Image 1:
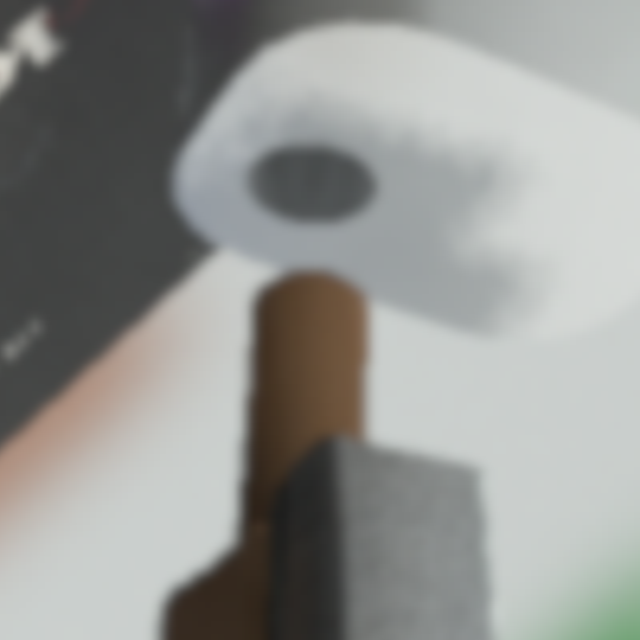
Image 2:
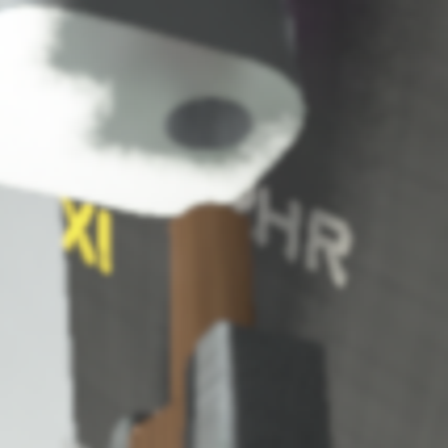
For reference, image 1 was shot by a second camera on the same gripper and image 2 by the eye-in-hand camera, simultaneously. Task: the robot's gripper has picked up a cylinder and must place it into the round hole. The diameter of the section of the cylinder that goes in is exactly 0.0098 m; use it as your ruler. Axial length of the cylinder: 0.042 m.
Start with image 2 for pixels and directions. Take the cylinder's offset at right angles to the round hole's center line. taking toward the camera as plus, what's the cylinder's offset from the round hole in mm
-1.6 mm
